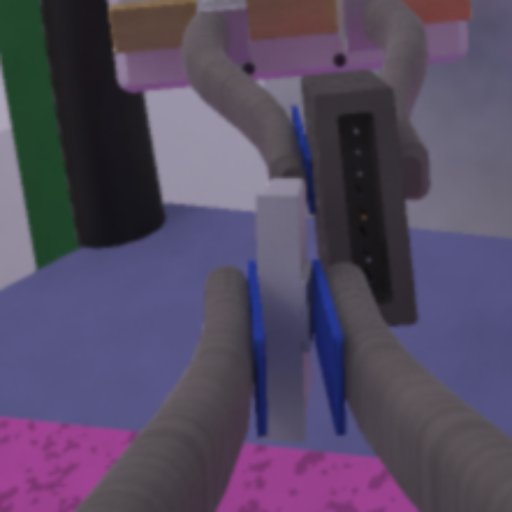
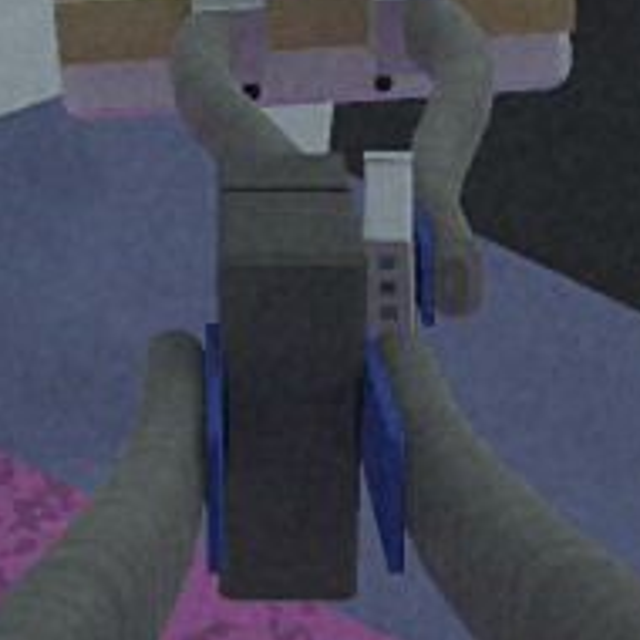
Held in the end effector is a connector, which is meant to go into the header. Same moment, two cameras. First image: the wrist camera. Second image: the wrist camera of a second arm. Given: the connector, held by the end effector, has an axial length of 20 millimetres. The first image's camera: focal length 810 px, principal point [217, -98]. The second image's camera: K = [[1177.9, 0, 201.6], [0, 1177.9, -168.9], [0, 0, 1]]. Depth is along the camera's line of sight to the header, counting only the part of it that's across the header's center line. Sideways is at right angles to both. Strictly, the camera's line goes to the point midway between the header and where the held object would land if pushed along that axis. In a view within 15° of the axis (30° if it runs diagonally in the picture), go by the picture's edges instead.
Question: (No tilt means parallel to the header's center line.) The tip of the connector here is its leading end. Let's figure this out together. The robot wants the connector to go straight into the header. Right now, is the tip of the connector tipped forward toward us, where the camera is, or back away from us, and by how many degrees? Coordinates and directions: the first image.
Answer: Back away from us, 8.3 degrees.
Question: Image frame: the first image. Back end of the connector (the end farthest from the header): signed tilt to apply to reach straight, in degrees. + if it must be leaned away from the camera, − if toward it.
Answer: 8.3°
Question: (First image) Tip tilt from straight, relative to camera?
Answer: 8.3° away from the camera.
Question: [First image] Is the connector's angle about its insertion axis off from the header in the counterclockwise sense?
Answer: No.
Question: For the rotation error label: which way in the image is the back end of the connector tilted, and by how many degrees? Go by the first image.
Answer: Left, 7.6°
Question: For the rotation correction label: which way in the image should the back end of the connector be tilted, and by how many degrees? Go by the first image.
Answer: Right, 7.6°
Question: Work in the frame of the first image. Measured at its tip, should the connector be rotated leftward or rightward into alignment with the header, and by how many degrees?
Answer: Leftward, 7.6°
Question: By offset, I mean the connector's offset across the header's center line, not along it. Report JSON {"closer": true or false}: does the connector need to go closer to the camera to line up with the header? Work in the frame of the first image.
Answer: {"closer": true}
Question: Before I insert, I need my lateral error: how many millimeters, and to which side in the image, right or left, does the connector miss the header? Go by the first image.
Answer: 18.2 mm, left
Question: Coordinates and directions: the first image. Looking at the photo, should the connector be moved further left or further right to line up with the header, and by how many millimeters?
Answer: Further right, 18.2 mm
